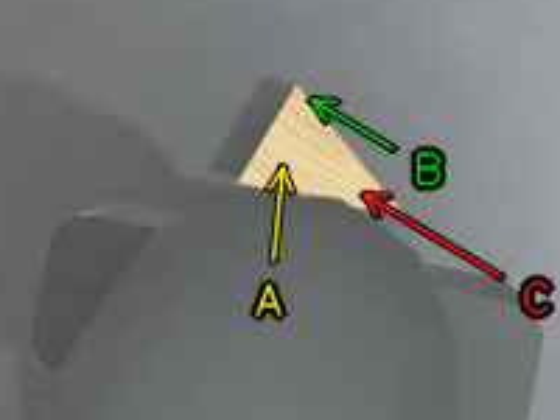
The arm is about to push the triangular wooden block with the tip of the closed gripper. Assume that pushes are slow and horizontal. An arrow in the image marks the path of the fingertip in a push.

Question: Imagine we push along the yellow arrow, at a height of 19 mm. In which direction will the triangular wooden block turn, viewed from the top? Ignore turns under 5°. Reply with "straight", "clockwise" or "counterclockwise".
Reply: clockwise
